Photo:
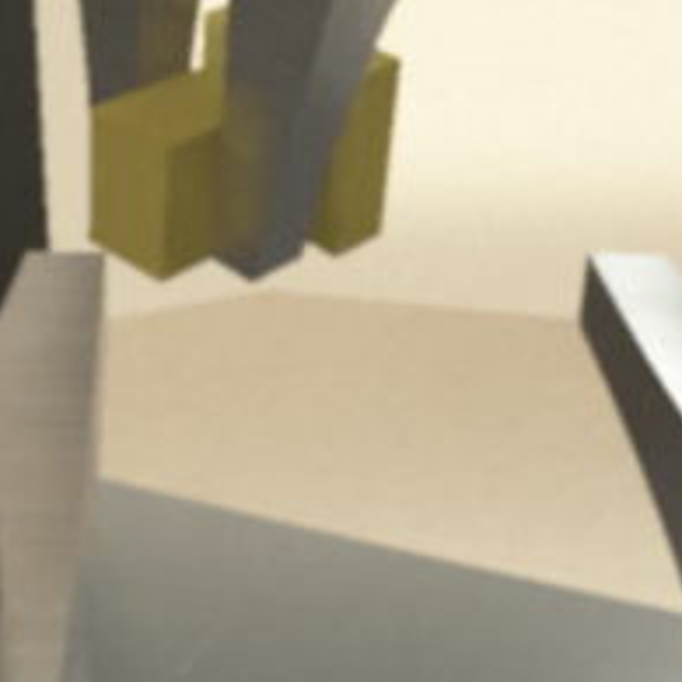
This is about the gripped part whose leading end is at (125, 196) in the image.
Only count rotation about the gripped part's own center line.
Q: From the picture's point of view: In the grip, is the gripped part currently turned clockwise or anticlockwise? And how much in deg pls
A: Anticlockwise, 3°
